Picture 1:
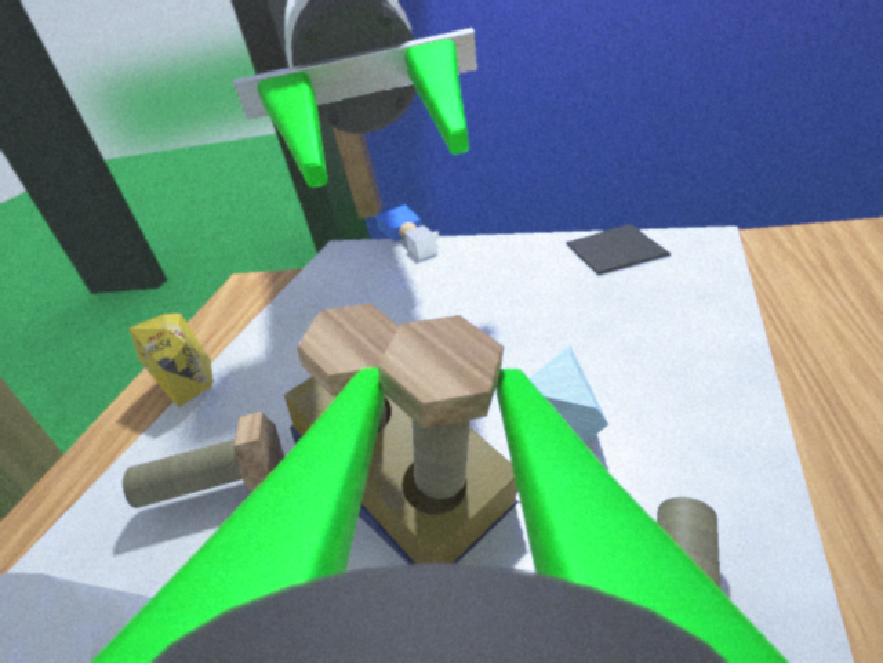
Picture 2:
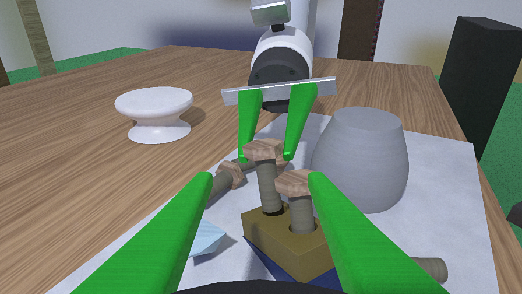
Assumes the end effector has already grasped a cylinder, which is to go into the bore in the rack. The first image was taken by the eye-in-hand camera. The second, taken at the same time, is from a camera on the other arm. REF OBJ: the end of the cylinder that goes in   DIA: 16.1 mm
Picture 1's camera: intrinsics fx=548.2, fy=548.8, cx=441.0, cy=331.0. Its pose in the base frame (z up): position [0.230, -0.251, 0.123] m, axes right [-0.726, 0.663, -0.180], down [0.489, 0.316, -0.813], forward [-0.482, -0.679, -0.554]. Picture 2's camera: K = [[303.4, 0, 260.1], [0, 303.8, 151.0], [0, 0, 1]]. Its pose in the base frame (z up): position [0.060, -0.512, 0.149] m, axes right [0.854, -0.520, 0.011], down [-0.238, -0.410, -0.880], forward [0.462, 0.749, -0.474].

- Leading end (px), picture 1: (440, 474)
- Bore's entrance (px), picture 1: (434, 483)
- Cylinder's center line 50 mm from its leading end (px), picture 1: (442, 367)
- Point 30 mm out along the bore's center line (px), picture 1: (435, 429)
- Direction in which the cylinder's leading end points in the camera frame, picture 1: [-0.01, 0.71, 0.70]
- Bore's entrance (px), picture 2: (274, 210)
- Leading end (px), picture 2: (272, 207)
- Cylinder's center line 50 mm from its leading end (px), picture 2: (263, 148)
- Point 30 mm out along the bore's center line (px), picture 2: (270, 175)
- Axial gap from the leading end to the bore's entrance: 3.1 mm
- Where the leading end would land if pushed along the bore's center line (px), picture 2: (272, 211)
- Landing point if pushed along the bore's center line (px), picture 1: (440, 479)

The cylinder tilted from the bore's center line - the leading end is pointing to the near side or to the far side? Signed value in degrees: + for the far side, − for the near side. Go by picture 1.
-2

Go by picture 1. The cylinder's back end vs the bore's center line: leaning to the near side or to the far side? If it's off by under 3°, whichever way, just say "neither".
neither

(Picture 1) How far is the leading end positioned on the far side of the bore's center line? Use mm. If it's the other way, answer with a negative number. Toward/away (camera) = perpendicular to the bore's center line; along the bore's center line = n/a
+1.4

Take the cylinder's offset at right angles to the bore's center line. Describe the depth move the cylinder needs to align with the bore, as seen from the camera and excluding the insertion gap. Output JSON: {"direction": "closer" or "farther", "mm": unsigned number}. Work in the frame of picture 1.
{"direction": "closer", "mm": 1.4}

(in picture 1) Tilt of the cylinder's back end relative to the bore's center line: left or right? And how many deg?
0°

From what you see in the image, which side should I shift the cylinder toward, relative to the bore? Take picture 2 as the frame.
The right

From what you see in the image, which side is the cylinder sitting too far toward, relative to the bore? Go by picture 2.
The left
